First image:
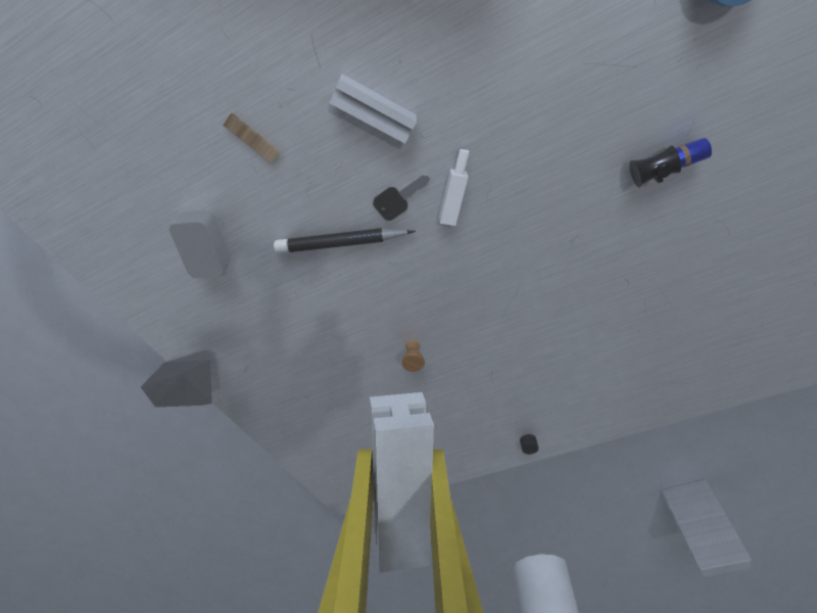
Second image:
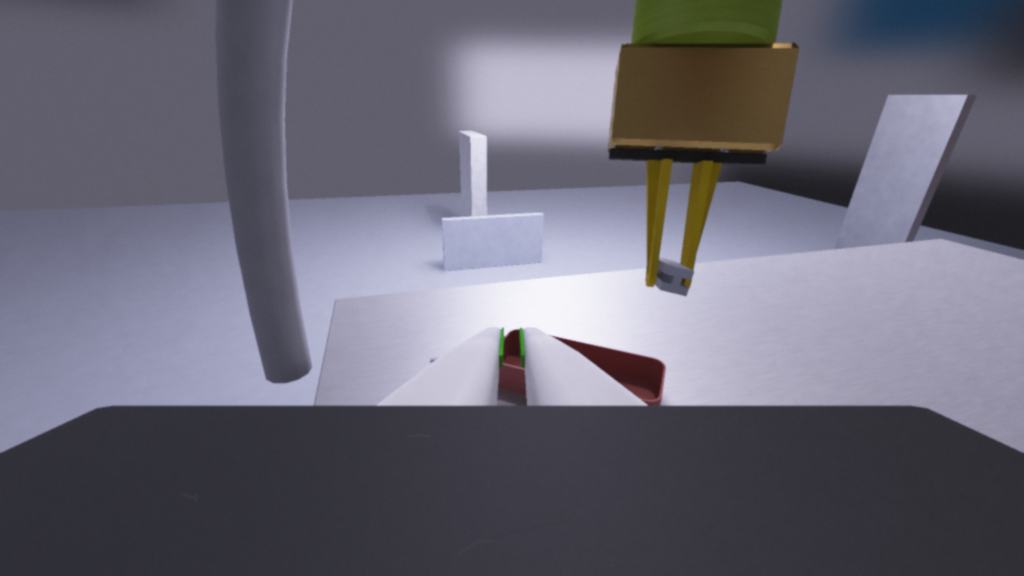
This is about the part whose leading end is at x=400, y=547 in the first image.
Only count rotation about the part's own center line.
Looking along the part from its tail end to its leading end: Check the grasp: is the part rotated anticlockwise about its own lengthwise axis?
yes
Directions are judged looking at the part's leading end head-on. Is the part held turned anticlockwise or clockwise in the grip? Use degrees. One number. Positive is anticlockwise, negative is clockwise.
-9
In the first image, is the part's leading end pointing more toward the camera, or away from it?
away
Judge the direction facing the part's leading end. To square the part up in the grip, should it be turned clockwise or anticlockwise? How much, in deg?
9° anticlockwise
